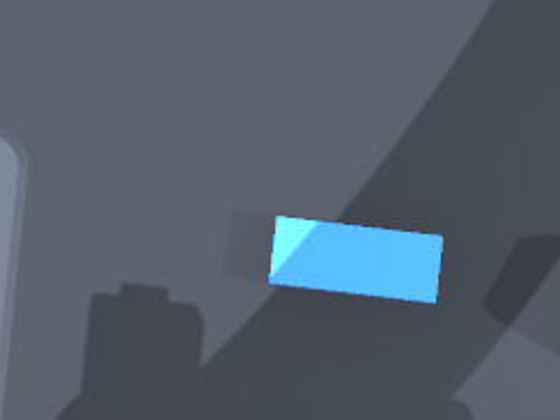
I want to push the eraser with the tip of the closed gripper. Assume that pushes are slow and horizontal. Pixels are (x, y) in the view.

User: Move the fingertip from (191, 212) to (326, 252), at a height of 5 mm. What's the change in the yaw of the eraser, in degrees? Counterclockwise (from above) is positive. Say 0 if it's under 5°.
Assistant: 0
